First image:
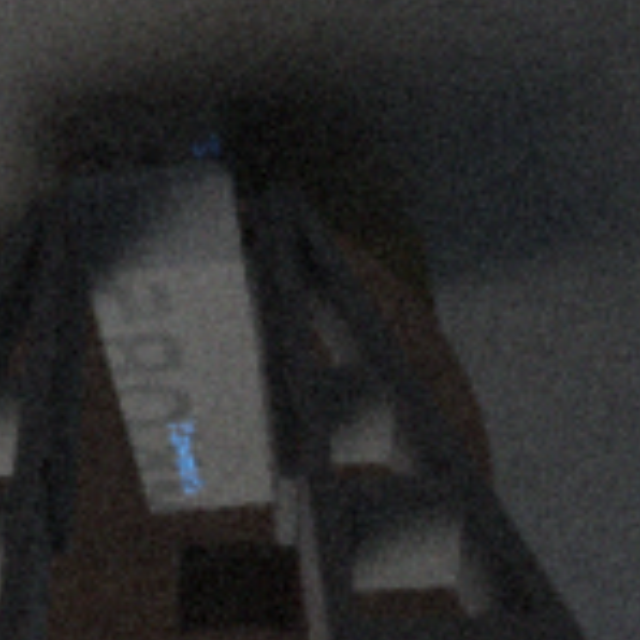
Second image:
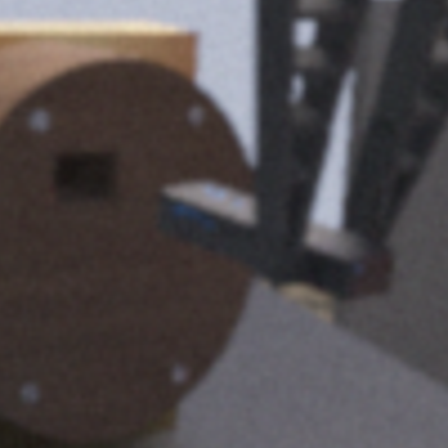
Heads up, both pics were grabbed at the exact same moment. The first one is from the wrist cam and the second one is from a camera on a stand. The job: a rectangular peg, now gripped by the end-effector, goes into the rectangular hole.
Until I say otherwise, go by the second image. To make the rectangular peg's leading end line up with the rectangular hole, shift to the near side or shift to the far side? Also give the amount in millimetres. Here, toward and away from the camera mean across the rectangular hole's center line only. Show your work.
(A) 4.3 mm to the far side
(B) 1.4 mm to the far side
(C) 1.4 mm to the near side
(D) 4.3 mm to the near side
The second image: tip at [179, 205], rectangular hole at [86, 178]
The first image: tip at [214, 474], rectangular hole at [239, 582]
Let g be the gap along the axis, d the offset away from the second image's camera, and s the offset downward in the second image
s ≈ 0.4 mm
In the second image it looks 22.6 mm out along the axis: 0.6 g + 0.8 d = 22.6
In the first image it looks -4.2 mm across the axis (right is positive): -0.99 d + 0.15 s = -4.2
Solving: g = 31.9 mm, d = 4.3 mm
So: D
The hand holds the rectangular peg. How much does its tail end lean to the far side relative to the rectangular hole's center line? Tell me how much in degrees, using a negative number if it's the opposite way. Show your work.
If it were straight, the rectangular peg would be seen about 39° from end-on
It's seen about 48° from end-on
Its tail end leans 48 - 39 = 9° to the far side, so its tip points to the near side
So: 9
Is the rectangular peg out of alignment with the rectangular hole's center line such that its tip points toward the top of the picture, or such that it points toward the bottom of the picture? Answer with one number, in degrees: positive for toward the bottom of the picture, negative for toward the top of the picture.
-4
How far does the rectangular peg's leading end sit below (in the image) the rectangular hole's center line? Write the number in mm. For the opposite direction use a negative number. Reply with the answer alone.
0.4
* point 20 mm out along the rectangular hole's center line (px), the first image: [243, 525]
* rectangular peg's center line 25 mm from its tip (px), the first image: [189, 357]
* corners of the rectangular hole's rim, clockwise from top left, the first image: [177, 540], [299, 539], [305, 627], [176, 628]
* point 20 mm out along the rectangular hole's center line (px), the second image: [135, 191]
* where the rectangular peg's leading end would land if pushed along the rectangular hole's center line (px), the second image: [99, 183]
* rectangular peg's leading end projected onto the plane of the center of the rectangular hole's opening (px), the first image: [211, 572]
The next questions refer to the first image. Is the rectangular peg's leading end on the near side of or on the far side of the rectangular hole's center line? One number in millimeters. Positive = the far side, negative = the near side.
1.2
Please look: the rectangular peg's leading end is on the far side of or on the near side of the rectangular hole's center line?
far side
